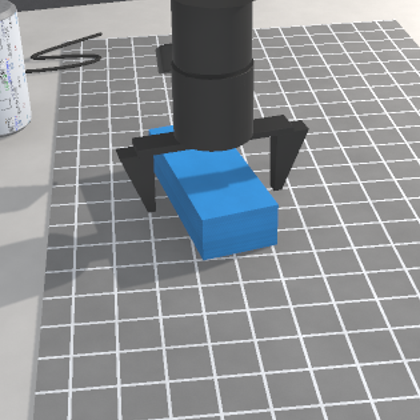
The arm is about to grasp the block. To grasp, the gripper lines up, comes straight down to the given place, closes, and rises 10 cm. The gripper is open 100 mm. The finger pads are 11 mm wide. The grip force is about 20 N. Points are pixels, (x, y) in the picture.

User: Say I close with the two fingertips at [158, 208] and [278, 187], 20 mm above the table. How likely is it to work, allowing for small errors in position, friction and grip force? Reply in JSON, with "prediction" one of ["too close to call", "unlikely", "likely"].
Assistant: {"prediction": "likely"}
